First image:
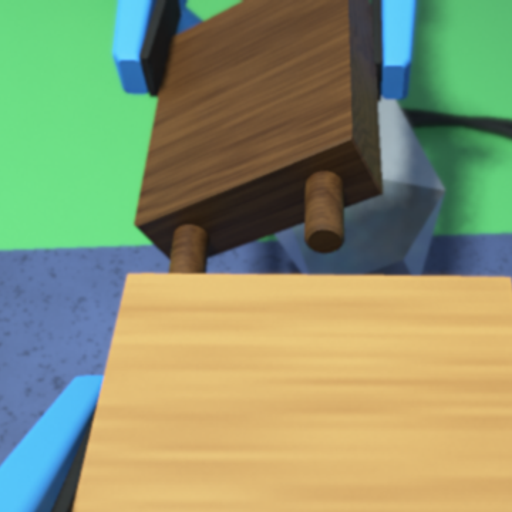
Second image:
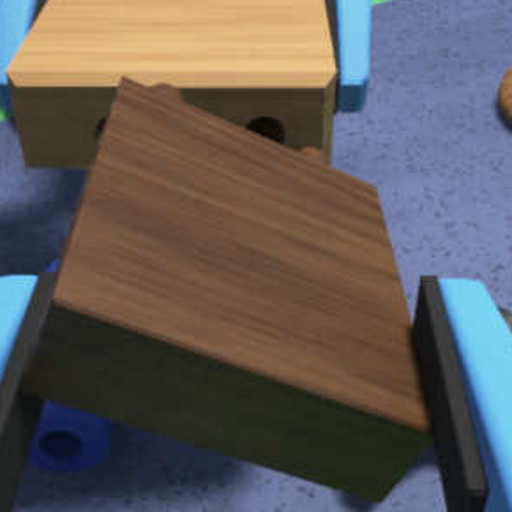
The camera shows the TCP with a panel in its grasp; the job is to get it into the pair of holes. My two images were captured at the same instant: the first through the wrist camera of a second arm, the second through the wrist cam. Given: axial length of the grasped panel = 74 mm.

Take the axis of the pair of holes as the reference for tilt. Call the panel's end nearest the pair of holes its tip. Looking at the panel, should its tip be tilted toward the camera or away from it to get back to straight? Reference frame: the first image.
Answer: toward
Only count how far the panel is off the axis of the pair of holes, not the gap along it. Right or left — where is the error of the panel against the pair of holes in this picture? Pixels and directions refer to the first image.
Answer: Left
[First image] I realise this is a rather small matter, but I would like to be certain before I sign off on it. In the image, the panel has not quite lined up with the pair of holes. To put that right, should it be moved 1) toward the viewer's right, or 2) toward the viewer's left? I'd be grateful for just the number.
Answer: 1
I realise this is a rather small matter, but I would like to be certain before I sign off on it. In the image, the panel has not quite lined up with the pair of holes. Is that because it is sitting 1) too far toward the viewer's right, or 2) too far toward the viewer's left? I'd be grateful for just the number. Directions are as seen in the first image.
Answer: 2
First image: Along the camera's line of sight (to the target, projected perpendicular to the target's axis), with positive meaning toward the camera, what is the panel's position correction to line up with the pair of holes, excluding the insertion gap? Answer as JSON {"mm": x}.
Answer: {"mm": -2.8}
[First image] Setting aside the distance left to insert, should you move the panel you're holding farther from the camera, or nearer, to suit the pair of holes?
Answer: Farther
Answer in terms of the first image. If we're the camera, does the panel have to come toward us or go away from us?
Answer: away from us
